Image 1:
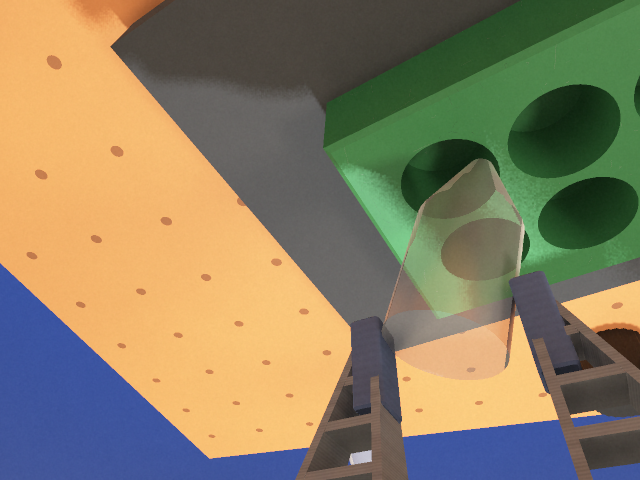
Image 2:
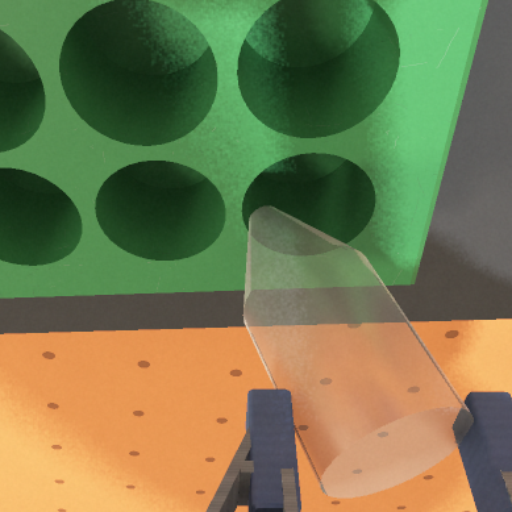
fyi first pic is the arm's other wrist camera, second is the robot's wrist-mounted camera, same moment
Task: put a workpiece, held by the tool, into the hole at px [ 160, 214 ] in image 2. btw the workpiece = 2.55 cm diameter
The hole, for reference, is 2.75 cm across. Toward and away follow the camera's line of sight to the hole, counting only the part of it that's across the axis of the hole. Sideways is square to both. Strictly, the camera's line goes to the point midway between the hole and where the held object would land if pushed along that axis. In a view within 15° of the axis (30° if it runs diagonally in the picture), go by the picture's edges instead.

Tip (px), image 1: (481, 167)
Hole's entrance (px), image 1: (562, 134)
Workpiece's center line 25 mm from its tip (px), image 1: (467, 233)
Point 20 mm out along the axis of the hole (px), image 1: (590, 178)
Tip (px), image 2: (263, 217)
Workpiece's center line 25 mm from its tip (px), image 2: (311, 304)
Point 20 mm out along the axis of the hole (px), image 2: (154, 284)
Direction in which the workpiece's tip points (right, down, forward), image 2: [-0.30, -0.73, 0.61]
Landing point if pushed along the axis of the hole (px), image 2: (263, 214)
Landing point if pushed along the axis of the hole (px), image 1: (480, 165)
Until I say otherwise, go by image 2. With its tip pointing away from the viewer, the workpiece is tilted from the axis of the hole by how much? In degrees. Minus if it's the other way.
0
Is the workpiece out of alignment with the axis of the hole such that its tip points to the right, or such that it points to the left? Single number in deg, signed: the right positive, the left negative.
-19
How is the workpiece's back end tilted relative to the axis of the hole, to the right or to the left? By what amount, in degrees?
19° right
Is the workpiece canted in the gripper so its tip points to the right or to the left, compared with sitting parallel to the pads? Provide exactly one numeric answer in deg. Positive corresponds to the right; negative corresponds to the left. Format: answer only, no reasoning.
-19
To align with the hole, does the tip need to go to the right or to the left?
Left
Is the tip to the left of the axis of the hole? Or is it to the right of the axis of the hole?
Right
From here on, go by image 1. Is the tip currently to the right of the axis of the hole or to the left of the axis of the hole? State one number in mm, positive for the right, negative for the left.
-21.4
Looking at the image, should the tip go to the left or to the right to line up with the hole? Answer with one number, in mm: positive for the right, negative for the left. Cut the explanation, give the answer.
21.4
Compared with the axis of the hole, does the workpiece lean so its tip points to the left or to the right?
Right
